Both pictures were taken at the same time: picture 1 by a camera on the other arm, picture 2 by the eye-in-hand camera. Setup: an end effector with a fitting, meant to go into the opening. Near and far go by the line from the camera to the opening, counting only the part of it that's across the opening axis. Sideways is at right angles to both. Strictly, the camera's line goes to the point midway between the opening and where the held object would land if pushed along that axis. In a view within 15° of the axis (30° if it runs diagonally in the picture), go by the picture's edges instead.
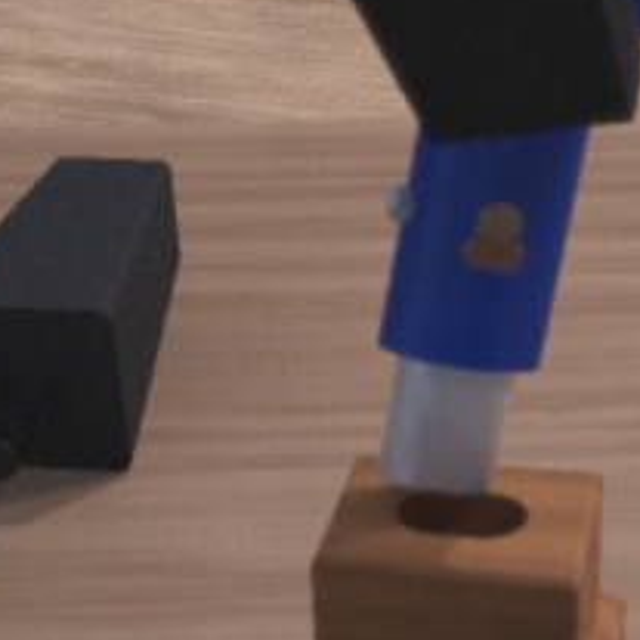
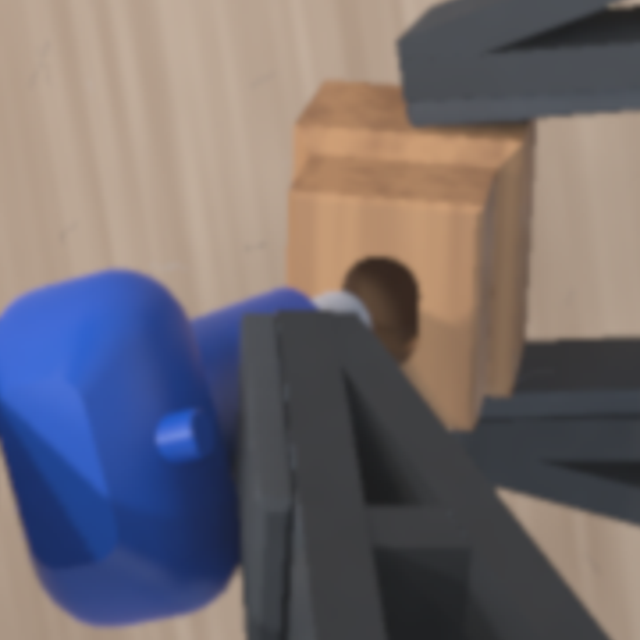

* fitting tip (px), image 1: (434, 479)
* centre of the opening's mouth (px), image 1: (461, 513)
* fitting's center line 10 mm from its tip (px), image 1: (466, 317)
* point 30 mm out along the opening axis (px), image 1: (454, 9)
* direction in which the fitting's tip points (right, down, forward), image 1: [-0.19, 0.94, 0.29]
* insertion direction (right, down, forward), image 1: [0.01, 0.88, 0.47]
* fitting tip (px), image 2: (346, 344)
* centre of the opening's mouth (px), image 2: (380, 313)
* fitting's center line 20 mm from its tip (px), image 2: (215, 402)
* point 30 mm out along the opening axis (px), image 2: (294, 512)
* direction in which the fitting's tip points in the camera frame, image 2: [0.46, -0.05, 0.89]
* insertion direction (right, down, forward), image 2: [0.26, -0.24, 0.94]
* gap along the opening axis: 1.0 mm
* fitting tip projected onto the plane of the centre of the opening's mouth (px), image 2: (348, 338)
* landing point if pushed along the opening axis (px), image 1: (434, 493)

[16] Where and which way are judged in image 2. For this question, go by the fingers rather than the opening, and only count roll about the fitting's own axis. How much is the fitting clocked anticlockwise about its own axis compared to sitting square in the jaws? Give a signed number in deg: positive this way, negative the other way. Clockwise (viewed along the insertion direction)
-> 18

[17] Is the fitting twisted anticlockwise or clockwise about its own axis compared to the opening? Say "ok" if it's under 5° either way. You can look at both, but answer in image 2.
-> anticlockwise

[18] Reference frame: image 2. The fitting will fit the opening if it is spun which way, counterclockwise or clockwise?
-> clockwise

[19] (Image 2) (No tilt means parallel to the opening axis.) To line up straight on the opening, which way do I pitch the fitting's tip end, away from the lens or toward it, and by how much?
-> Toward the lens, 5°

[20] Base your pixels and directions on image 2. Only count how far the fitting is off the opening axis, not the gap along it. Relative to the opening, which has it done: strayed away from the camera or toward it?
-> away

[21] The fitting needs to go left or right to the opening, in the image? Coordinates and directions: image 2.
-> Right

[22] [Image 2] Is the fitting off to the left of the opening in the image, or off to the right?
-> It's off to the left.
